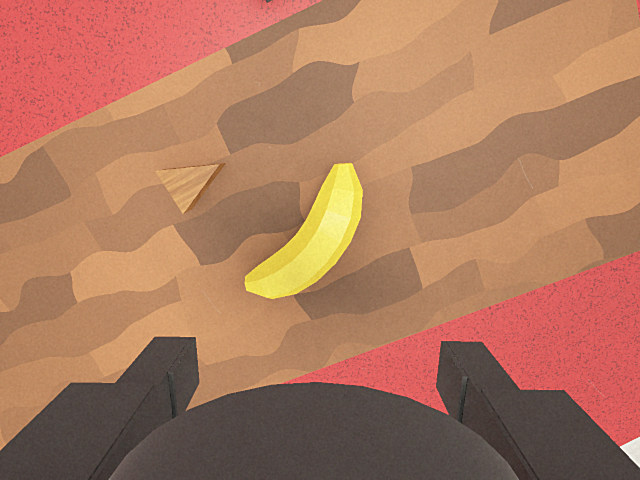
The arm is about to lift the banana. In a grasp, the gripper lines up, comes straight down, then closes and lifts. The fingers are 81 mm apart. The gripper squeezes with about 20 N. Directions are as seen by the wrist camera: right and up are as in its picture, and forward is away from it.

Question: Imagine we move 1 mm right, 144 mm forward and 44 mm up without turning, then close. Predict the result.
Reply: It's held firmly, and lifts cleanly.

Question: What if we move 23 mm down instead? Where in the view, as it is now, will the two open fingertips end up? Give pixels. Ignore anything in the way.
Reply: (198, 427) and (437, 431)

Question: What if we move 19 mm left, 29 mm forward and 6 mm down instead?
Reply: (176, 351) and (370, 354)
